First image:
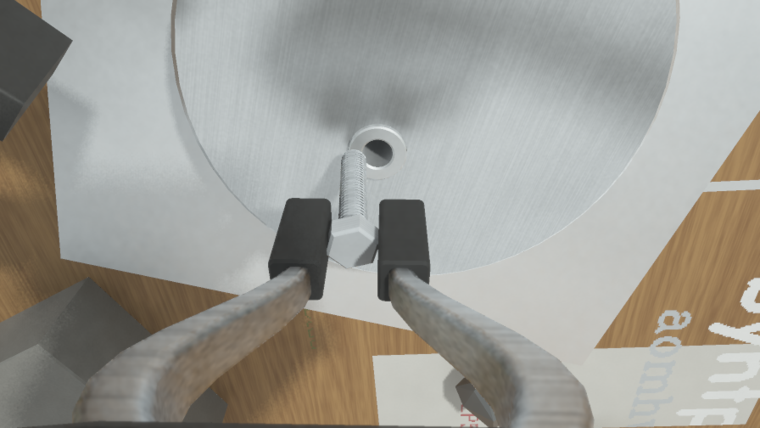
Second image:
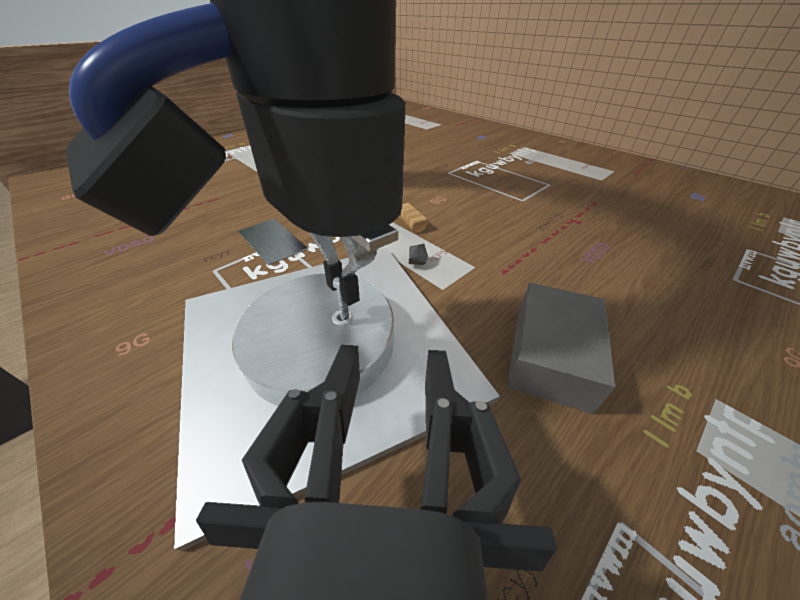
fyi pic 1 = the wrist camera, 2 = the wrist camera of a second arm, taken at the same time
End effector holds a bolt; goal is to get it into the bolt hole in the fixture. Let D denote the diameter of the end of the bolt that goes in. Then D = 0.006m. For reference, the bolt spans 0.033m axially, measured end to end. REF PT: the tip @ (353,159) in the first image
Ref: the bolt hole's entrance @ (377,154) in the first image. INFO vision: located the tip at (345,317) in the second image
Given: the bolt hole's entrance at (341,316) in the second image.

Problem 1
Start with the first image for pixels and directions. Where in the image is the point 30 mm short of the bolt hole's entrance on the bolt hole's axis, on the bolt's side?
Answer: (374,222)
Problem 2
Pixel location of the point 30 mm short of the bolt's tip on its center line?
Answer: (352,240)
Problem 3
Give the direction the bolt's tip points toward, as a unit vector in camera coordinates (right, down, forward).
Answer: [-0.03, -0.60, 0.80]
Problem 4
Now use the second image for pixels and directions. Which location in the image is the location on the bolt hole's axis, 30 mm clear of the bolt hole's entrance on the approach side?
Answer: (336,285)
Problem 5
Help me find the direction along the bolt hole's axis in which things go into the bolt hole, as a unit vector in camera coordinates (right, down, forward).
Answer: [0.00, 0.73, 0.69]
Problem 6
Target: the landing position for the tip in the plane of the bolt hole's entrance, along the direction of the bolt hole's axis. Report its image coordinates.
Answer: (345,321)
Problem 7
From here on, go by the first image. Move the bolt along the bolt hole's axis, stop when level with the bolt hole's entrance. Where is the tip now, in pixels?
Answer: (354,152)
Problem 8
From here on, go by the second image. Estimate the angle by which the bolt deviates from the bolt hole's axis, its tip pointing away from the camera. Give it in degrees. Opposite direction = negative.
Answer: -4
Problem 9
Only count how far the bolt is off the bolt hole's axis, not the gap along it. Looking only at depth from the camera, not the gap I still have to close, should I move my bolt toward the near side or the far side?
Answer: Toward the far side.
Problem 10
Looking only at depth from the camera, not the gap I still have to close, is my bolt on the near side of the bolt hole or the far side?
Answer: It's on the near side.
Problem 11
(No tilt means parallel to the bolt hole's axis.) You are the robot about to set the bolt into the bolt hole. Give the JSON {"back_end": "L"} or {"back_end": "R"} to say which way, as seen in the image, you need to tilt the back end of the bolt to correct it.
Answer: {"back_end": "L"}
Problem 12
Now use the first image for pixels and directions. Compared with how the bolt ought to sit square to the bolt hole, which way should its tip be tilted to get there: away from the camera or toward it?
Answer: Away from the camera
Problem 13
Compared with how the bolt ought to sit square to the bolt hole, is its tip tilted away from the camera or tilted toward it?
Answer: Toward it
